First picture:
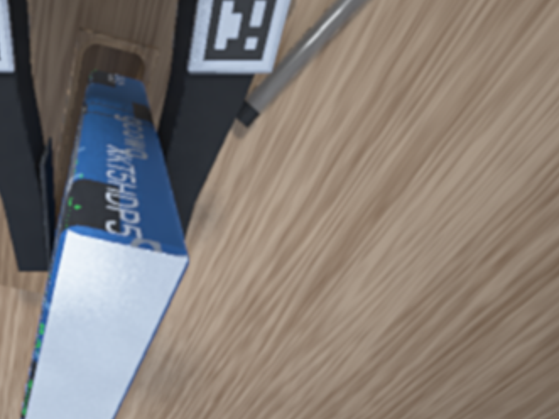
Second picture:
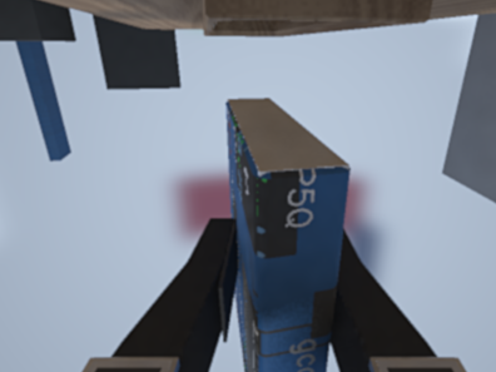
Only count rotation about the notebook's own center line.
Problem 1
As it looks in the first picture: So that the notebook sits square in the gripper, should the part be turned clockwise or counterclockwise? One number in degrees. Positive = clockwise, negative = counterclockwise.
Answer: -13
